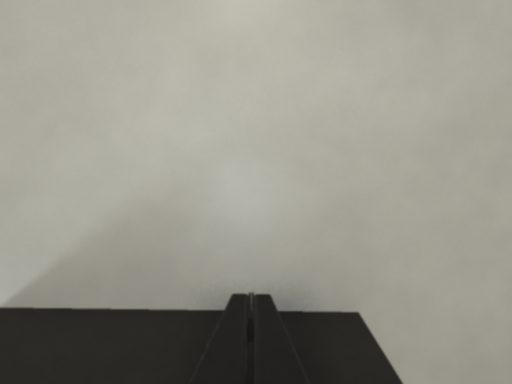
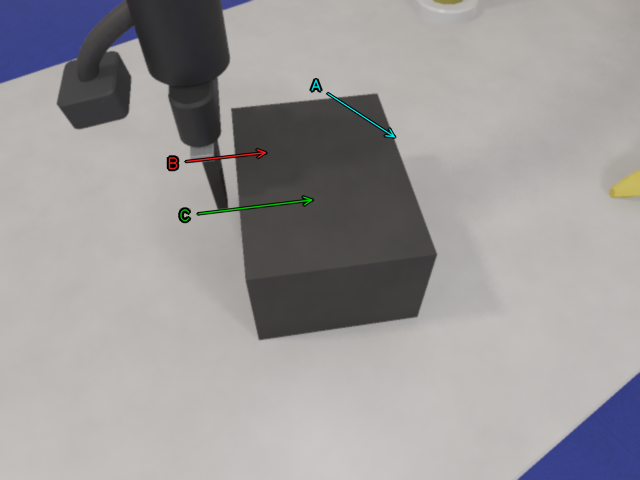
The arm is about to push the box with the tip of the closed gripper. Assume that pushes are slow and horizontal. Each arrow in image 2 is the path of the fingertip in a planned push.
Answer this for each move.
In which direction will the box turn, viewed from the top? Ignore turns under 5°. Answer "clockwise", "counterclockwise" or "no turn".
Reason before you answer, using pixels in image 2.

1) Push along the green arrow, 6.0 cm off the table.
Center of mass: (321, 209)
Path: (198, 213) to (311, 200)
The line of the push goes through the center of mass.
That leaves almost no lever to turn it.
Answer: no turn
